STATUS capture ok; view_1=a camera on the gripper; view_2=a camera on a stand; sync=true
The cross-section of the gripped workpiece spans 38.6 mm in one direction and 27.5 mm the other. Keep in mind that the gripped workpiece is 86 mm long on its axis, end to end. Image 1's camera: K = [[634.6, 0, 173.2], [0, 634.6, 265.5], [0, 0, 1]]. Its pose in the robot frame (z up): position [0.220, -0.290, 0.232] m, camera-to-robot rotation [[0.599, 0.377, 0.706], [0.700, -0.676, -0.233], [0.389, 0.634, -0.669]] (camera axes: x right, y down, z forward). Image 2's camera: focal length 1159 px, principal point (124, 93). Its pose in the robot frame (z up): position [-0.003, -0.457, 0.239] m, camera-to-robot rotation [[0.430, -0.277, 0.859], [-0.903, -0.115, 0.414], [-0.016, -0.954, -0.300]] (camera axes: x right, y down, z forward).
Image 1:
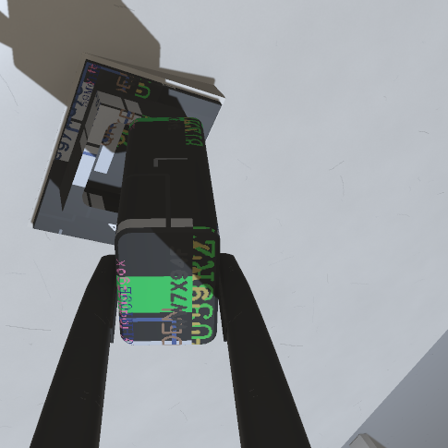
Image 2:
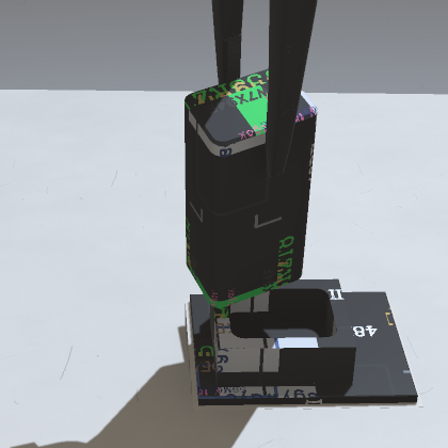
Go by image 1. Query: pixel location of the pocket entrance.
(126, 172)
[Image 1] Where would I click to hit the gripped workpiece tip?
(166, 165)
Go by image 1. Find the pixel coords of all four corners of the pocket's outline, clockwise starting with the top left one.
(109, 119), (176, 138), (142, 218), (78, 204)
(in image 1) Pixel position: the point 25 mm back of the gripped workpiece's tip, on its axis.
(166, 193)
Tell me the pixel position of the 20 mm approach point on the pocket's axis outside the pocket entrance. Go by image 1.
(134, 198)
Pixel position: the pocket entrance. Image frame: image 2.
(280, 312)
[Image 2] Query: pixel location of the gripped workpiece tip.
(243, 269)
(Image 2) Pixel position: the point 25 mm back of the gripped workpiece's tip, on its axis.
(245, 225)
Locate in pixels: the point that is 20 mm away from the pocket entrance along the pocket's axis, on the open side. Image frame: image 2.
(283, 270)
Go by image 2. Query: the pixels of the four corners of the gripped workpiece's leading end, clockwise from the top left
(185, 261), (270, 230), (302, 277), (214, 310)
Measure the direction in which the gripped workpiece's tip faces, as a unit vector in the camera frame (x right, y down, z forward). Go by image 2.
[0.04, 0.74, 0.67]
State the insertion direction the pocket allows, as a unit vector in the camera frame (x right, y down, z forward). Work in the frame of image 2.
[0.02, 0.87, 0.49]
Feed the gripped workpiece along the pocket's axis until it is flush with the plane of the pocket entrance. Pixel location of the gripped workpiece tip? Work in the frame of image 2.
(242, 297)
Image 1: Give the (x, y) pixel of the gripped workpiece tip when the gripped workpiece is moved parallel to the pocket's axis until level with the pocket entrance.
(159, 148)
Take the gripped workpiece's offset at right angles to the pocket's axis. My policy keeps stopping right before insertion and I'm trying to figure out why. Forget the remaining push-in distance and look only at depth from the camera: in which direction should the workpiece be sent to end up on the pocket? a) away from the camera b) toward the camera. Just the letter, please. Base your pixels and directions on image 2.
b
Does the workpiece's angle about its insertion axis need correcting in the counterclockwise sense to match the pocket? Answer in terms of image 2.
No.
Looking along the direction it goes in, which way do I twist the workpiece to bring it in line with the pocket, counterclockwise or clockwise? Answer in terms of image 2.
Twist it 22° clockwise.
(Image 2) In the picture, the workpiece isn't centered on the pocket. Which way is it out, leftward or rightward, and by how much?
Leftward, 14.8 mm
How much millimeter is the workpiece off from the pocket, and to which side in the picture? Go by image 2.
14.8 mm to the left
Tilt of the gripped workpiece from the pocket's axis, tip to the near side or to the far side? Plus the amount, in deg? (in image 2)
Far side, 13°
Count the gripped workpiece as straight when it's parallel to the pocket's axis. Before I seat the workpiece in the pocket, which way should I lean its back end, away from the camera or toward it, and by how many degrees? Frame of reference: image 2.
Away from the camera, by 13 degrees.
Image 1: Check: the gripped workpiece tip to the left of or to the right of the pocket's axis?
Right
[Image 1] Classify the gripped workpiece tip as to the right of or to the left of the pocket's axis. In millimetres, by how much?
Right, 15.7 mm
